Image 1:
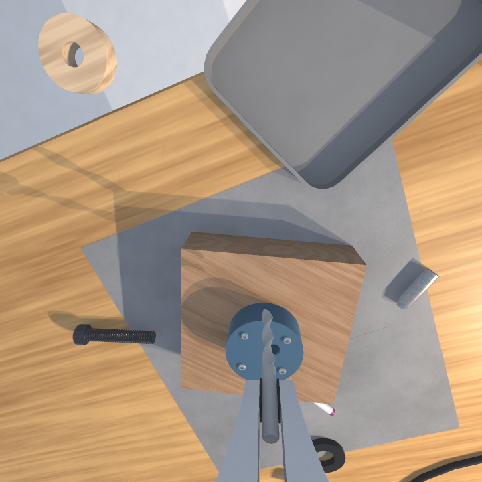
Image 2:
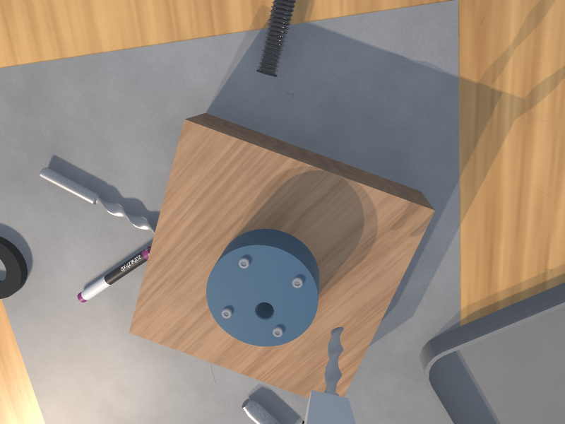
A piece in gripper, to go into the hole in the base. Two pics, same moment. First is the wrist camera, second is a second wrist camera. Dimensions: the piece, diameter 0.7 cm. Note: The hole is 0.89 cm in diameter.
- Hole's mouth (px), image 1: (273, 349)
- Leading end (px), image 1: (267, 312)
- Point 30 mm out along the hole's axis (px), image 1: (274, 383)
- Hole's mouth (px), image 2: (264, 310)
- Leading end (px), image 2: (337, 330)
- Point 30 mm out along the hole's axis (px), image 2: (254, 347)
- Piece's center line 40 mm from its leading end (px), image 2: (332, 387)
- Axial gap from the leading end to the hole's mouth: 7.0 mm
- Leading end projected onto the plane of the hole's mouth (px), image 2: (337, 322)
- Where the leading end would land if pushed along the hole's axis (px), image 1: (267, 306)
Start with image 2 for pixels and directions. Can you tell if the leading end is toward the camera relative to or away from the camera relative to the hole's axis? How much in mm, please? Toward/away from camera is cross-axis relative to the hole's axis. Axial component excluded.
Away, 0.3 mm
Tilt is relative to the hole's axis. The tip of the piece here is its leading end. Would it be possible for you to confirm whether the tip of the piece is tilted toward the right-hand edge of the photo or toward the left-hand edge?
It is tilted toward the right-hand edge.
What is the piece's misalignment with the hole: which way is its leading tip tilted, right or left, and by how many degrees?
Right, 3 degrees
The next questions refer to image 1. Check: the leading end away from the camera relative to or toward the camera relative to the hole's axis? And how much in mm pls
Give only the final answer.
Toward, 35.6 mm
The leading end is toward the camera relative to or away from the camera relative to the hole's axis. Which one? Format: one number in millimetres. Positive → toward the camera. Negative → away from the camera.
35.6
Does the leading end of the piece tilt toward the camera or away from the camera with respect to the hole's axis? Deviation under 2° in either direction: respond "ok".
Toward
